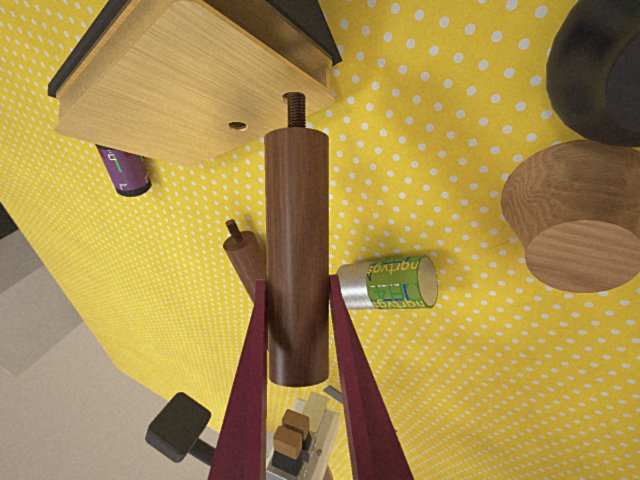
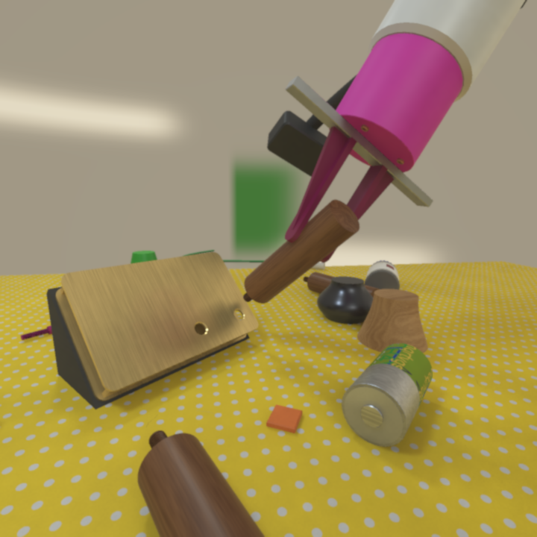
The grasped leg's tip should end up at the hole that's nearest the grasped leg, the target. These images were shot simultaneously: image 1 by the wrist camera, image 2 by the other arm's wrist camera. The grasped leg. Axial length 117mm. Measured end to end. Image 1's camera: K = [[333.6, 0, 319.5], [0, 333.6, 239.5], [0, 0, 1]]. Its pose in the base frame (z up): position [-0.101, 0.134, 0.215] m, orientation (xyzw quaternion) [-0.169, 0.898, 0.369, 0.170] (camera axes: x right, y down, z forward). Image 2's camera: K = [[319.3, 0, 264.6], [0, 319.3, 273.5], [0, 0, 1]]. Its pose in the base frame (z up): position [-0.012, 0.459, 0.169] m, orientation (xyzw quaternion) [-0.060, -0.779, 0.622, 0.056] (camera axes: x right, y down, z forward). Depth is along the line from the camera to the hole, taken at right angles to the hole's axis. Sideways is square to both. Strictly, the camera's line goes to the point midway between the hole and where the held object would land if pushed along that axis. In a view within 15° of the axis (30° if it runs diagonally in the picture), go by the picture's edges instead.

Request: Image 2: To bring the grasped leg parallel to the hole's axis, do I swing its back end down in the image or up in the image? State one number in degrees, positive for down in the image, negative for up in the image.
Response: -1
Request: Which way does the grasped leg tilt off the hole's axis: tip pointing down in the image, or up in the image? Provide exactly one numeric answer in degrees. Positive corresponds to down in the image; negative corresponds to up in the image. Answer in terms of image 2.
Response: -1
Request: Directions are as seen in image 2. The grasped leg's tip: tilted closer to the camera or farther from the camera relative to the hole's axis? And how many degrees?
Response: Farther, 5°
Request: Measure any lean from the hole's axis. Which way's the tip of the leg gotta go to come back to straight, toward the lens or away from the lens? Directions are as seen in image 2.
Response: Toward
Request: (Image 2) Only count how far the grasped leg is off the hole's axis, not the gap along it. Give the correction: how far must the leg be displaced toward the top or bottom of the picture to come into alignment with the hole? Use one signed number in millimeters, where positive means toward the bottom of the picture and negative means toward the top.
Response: +6.2 mm
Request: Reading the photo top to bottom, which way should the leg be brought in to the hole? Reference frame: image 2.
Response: Toward the bottom
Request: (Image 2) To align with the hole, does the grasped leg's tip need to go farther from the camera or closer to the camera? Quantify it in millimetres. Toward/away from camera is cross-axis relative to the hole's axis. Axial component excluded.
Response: Closer, 12.6 mm
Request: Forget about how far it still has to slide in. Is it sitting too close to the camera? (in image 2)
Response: No
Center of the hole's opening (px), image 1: (292, 98)
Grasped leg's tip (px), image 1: (296, 96)
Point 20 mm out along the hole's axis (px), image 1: (294, 139)
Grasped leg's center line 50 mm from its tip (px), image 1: (297, 213)
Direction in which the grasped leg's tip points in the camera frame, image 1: [-0.01, -1.00, 0.04]
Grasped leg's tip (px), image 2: (246, 298)
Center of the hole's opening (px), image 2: (239, 314)
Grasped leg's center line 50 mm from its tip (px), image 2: (280, 269)
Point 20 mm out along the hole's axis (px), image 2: (252, 303)
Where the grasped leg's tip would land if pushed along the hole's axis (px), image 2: (242, 302)
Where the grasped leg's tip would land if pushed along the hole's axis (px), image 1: (295, 80)
